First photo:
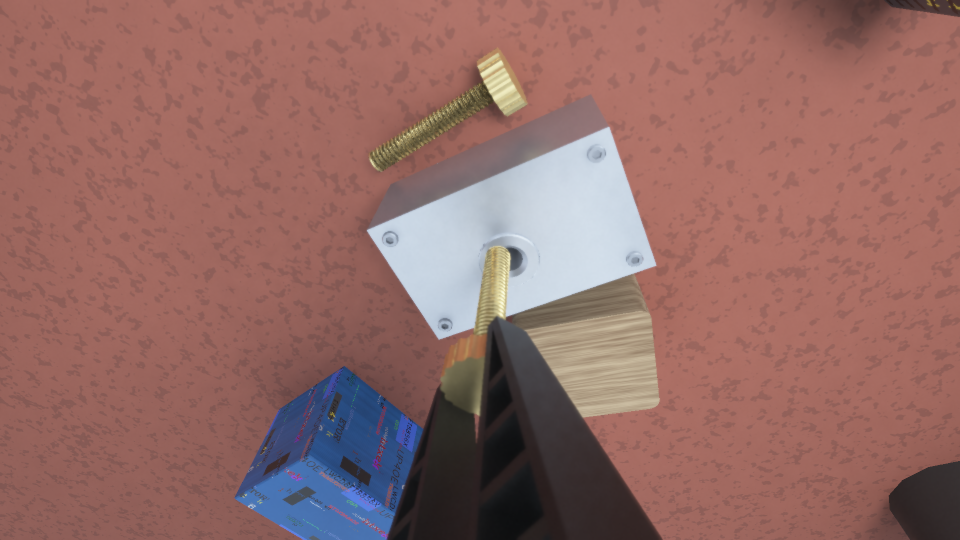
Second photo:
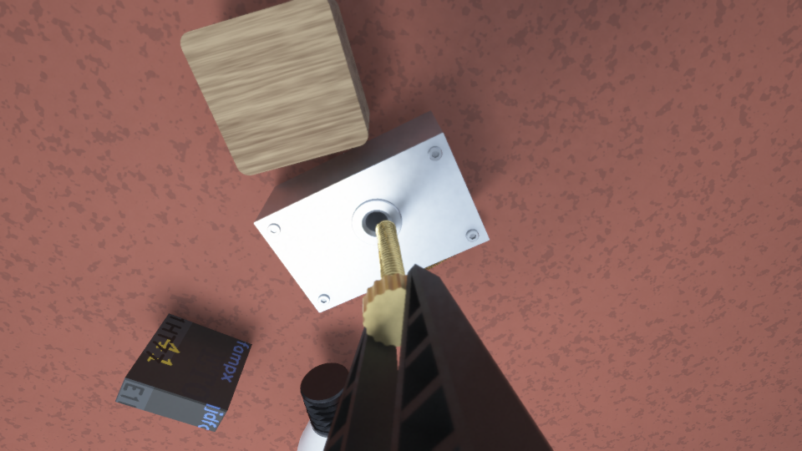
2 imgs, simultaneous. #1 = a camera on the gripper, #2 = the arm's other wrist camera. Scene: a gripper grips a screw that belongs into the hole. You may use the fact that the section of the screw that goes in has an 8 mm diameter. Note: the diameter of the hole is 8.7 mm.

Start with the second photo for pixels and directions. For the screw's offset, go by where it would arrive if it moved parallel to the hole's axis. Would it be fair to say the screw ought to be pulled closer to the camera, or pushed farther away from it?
pulled
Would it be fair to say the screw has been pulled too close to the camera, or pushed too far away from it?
pushed
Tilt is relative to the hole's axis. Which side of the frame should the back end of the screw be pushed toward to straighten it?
Left
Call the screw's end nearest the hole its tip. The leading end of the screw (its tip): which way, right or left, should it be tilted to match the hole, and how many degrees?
Right, 2°
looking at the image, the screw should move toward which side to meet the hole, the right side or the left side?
the left side
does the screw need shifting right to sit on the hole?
no
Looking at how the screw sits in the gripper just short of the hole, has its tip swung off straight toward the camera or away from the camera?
Its tip has swung 2° away from the camera.
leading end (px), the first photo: (498, 255)
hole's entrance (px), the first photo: (509, 261)
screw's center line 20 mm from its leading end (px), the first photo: (493, 294)
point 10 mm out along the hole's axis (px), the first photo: (508, 279)
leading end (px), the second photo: (386, 229)
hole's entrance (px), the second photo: (376, 223)
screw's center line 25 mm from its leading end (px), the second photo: (390, 262)
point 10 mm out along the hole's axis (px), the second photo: (376, 236)
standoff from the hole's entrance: 0.3 mm
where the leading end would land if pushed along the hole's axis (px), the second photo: (386, 228)
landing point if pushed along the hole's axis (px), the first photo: (498, 255)
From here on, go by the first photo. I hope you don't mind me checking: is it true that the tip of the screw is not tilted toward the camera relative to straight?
No
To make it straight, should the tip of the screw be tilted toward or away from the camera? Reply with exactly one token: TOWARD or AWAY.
AWAY
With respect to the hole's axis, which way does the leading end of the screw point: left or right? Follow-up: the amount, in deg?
2 degrees right
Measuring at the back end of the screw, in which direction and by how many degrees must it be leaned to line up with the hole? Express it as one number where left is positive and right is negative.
-2°
